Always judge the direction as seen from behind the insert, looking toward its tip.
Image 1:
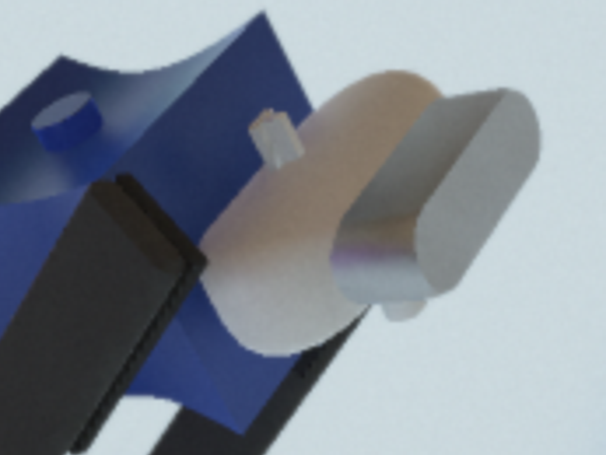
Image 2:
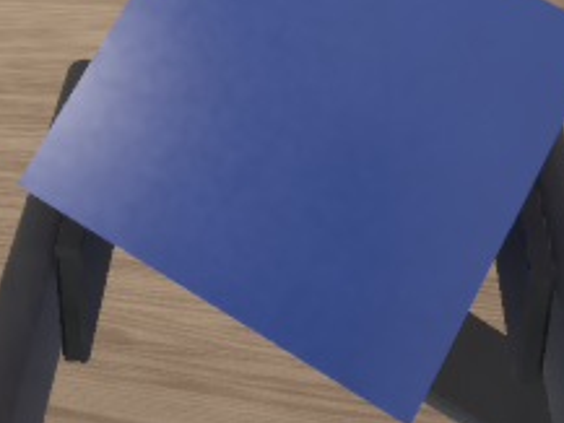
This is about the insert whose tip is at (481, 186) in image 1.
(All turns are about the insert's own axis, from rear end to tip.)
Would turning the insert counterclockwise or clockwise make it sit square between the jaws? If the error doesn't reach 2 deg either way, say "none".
counterclockwise
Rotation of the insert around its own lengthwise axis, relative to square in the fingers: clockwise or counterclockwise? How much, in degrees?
28 deg clockwise
